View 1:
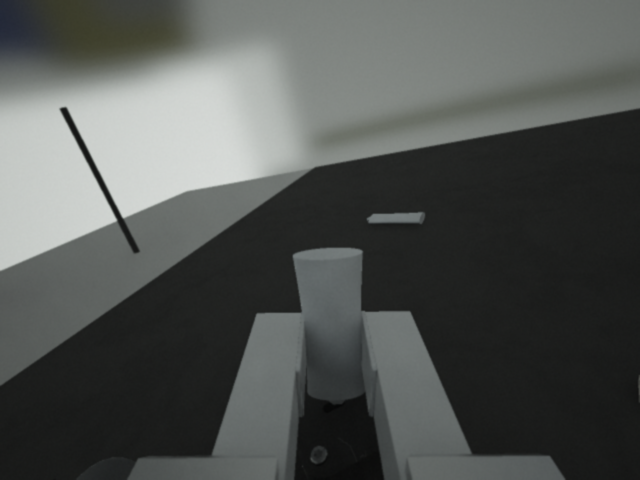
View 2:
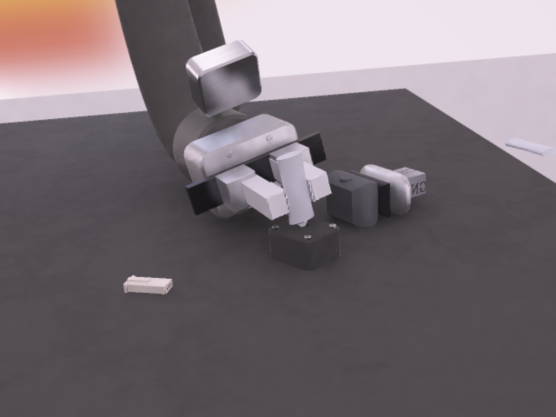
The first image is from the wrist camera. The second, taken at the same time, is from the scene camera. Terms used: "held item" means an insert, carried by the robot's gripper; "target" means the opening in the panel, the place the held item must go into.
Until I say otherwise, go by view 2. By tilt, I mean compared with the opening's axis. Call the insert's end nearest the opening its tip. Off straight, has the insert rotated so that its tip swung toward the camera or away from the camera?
Away from the camera

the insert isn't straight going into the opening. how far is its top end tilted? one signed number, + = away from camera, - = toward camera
-6°

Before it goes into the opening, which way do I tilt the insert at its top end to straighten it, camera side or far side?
Far side

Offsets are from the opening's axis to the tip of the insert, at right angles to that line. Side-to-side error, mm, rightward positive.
-0.9 mm

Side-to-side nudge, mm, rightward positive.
0.9 mm

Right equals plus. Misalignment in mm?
-0.9 mm

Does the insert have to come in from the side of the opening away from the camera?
No

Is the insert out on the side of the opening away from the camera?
No

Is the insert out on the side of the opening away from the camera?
No

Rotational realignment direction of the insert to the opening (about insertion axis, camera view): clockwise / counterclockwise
counterclockwise

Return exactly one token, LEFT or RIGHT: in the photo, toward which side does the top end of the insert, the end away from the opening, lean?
LEFT

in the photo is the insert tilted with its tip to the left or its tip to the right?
right
